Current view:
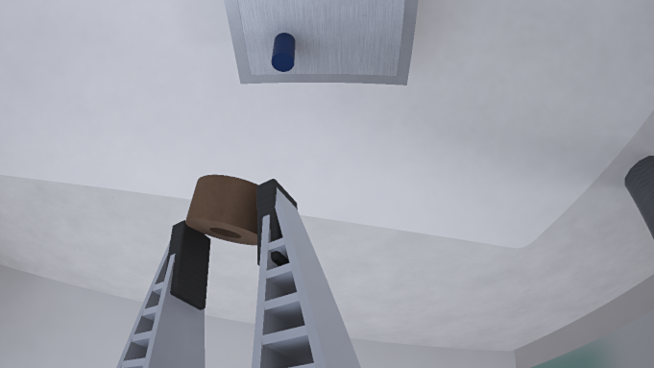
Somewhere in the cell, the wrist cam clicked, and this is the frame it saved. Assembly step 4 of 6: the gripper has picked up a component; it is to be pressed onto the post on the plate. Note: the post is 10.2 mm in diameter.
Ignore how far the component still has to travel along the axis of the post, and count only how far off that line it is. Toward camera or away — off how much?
8.6 mm away from the camera.

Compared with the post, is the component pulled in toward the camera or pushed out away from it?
Pushed out

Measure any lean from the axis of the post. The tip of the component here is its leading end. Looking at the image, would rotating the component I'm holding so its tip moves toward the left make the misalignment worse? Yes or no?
No

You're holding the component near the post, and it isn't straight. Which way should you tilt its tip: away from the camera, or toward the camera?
away

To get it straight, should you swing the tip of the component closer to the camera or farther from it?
farther

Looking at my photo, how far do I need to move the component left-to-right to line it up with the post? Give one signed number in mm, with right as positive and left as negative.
+10.2 mm

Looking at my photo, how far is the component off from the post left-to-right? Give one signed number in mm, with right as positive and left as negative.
-10.2 mm
